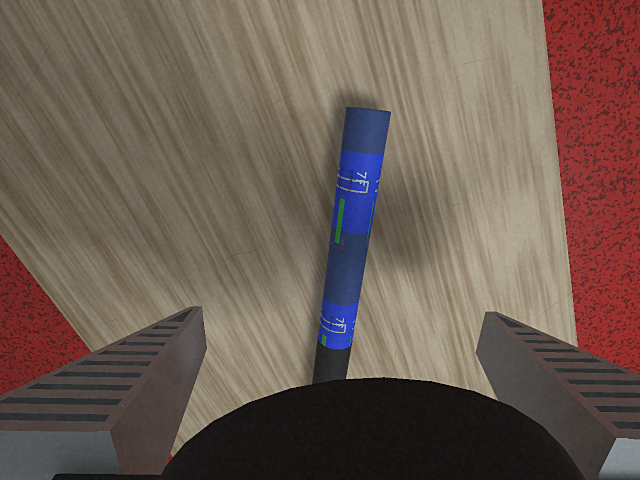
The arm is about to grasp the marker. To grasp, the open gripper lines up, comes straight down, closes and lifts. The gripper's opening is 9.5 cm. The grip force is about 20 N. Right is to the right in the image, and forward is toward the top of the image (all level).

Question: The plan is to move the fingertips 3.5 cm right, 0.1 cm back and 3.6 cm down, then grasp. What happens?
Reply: It's held firmly, and lifts cleanly.

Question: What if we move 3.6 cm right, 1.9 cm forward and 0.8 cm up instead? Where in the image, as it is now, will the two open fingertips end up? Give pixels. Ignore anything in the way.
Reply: [307, 292] and [618, 297]

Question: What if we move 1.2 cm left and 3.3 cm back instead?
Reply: [184, 399] and [434, 402]
